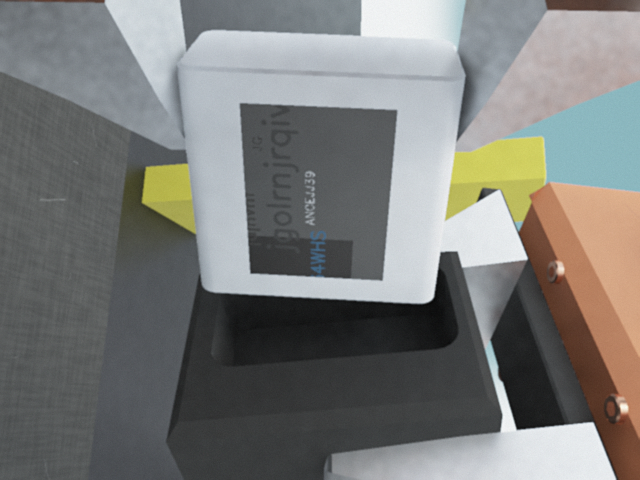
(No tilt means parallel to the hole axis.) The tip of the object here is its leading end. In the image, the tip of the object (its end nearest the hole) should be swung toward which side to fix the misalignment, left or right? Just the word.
right
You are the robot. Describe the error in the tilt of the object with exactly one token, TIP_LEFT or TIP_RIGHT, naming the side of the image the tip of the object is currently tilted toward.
TIP_LEFT
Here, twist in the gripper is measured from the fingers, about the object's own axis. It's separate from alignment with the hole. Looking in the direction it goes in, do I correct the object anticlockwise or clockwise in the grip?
anticlockwise
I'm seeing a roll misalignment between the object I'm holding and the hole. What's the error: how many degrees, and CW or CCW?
5° CW
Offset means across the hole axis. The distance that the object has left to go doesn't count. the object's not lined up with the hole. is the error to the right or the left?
to the left
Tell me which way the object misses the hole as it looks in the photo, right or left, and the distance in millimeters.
Left, 1.2 millimeters
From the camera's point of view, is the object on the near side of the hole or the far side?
The far side.
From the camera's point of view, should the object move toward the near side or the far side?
Toward the near side.
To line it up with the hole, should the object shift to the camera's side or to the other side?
the camera's side
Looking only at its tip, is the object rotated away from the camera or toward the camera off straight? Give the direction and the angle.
Toward the camera, 5°
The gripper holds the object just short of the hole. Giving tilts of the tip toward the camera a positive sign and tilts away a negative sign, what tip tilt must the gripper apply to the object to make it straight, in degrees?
-5°
